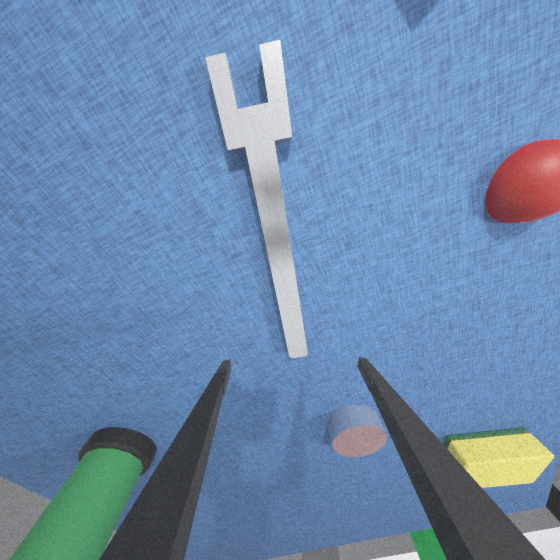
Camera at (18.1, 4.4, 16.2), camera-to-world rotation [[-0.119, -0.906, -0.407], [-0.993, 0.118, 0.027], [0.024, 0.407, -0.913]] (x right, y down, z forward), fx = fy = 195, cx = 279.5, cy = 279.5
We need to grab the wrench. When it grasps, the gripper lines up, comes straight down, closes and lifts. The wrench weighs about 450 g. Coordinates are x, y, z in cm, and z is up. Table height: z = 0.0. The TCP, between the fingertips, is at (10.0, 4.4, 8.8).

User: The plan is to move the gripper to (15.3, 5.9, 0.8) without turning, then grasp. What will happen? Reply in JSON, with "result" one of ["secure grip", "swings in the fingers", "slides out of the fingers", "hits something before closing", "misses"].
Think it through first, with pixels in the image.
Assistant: Open fingertips: (217, 233) and (302, 233)
Their height above the table: 0.8 cm
Way in: clear.
The fingers overlap it by 0.4 cm from their tips.
Width at the pads: 2.0 cm
Once gripped, the pads press on it about 10° from head-on.
Weight: about 450 g
Center of mass: (276, 234), 0.2 cm horizontally from the middle of where it's gripped
The pads can hold that.
Answer: {"result": "secure grip"}

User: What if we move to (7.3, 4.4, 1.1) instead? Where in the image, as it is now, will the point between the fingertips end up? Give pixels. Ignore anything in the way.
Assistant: (289, 319)

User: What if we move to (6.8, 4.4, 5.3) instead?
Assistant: (294, 358)
